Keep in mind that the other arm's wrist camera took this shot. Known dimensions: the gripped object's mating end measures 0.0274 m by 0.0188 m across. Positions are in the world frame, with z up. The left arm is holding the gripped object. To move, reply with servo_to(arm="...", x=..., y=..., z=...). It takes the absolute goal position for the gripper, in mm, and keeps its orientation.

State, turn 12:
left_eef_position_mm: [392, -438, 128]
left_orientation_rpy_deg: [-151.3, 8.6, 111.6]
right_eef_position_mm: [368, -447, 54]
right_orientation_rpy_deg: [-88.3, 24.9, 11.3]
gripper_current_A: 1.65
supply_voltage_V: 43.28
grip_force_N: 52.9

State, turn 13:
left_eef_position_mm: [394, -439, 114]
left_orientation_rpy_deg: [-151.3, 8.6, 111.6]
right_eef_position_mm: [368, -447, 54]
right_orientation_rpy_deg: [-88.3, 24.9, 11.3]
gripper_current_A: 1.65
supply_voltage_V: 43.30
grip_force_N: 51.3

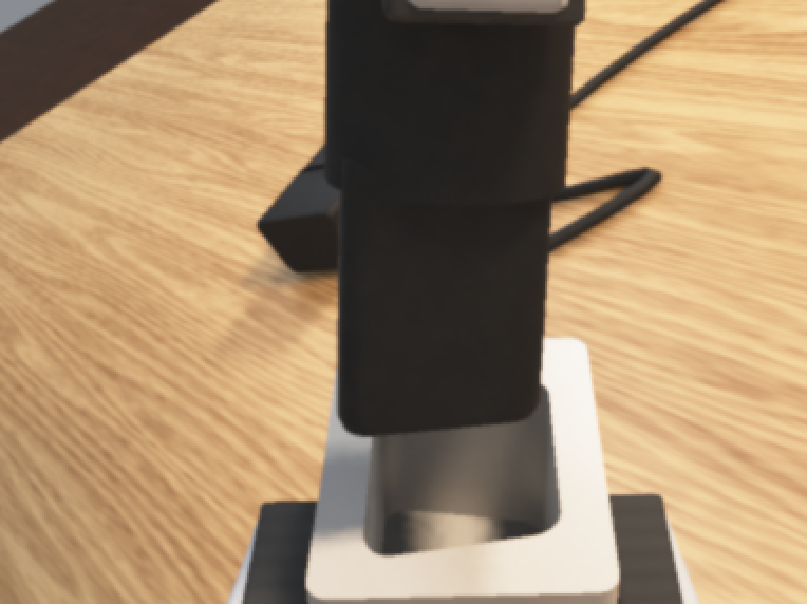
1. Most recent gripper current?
1.65 A
